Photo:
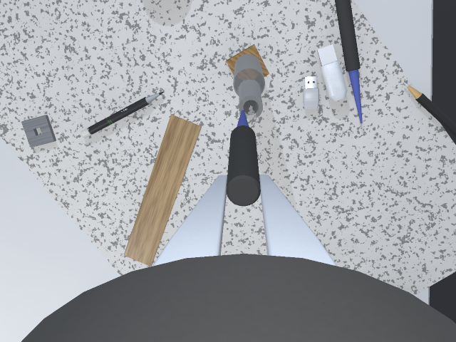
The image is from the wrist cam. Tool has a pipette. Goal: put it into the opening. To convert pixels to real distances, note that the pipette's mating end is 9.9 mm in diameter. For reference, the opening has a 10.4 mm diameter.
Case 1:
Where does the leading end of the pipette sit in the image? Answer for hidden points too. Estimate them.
(242, 111)
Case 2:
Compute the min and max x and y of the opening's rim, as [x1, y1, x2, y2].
[243, 100, 258, 115]
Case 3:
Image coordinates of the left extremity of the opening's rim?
(243, 107)
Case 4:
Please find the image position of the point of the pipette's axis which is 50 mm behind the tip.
(242, 135)
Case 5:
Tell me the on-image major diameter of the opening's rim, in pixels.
15 px
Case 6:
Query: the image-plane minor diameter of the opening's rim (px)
15 px
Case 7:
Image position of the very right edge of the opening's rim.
(258, 107)
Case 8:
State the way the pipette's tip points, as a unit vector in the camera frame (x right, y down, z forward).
[0.03, -0.42, 0.91]
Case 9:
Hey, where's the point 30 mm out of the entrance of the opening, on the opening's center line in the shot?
(251, 120)
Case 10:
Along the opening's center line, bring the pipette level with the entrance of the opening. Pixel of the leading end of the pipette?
(242, 109)
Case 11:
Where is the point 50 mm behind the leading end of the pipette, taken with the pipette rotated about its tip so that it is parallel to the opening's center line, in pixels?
(242, 135)
